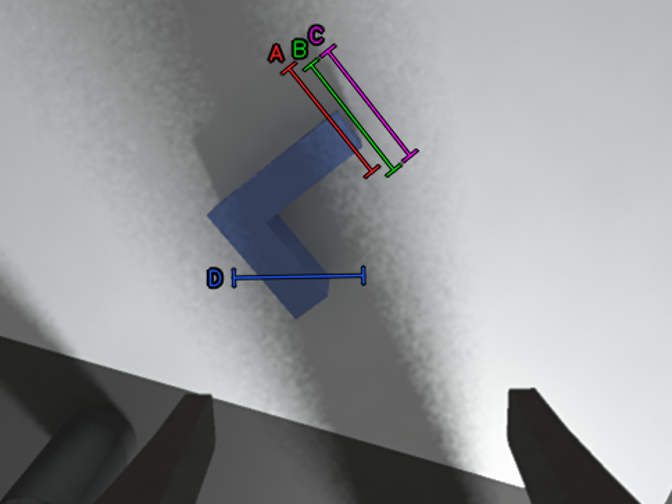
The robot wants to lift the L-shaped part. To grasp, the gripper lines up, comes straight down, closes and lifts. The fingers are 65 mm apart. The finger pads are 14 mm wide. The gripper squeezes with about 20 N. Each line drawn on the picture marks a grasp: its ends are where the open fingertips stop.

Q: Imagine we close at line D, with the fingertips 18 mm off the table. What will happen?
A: It's held firmly, and lifts cleanly.
